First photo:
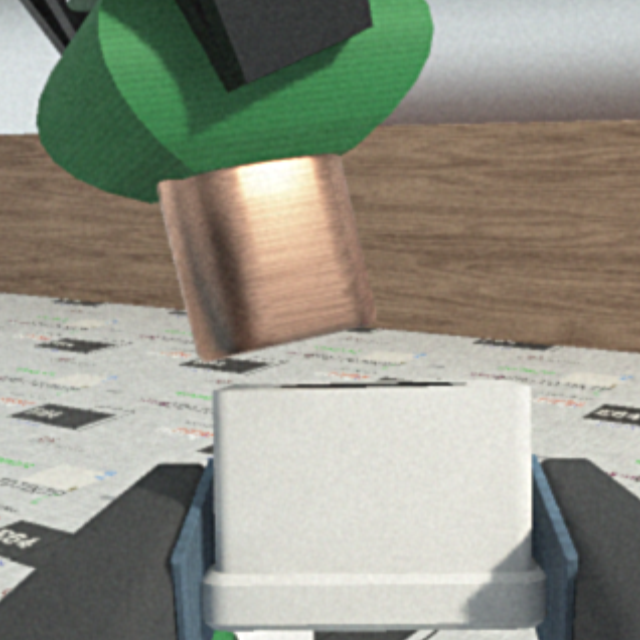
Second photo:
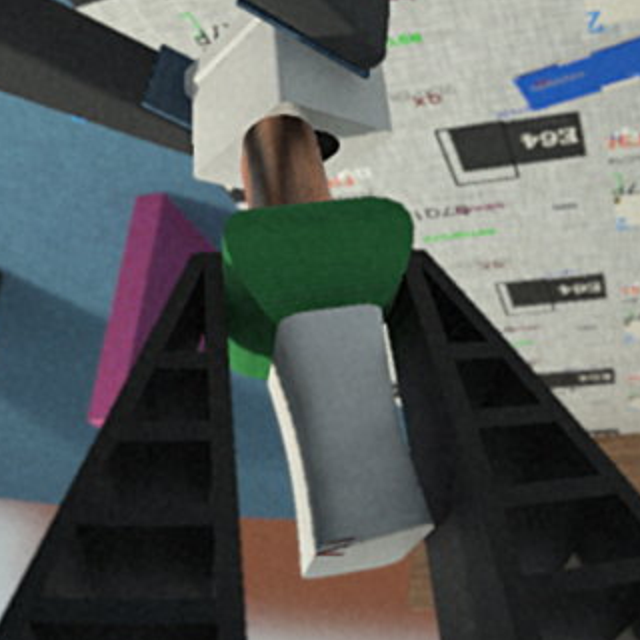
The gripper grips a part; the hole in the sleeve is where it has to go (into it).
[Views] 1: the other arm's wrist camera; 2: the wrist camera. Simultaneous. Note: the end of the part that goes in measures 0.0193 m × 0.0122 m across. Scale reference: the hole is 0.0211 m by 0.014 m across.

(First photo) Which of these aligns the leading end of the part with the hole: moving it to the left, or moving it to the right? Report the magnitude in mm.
Right, 8 mm

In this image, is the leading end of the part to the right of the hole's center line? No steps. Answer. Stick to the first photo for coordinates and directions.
No

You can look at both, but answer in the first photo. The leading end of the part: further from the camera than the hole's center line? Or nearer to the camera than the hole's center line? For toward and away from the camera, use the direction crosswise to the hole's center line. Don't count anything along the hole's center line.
Nearer

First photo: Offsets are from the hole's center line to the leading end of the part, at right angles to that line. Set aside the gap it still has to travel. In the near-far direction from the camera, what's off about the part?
It's too near the camera.

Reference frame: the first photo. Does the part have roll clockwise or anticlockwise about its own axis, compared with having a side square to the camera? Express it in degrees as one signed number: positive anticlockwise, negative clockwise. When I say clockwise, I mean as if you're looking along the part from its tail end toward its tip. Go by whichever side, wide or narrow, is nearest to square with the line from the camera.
24

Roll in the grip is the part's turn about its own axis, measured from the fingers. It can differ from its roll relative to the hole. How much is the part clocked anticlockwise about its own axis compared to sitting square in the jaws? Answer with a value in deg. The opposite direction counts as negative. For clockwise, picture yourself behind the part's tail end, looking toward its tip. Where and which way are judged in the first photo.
1

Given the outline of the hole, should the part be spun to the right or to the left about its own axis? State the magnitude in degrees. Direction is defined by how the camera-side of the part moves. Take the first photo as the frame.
Left, 28°

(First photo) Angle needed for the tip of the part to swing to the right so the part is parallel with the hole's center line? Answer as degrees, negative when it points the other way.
-12

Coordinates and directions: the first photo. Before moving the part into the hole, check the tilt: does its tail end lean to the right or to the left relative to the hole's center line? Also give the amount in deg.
Left, 12°
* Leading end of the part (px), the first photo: (290, 342)
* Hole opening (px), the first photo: (370, 385)
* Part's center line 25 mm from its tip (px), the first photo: (232, 101)
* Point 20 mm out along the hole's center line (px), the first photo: (368, 201)
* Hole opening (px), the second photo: (290, 156)
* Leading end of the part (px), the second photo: (276, 150)
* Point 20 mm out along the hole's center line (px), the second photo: (298, 258)
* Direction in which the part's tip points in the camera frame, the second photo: [-0.13, -0.82, 0.56]
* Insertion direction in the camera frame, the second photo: [-0.02, -0.92, 0.40]
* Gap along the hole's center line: 5 mm
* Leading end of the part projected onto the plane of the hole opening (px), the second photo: (274, 126)
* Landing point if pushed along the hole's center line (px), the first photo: (291, 389)

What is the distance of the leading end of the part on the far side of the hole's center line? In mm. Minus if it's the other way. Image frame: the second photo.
-12

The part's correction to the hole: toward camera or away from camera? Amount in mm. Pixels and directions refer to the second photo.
Away from camera, 12 mm.
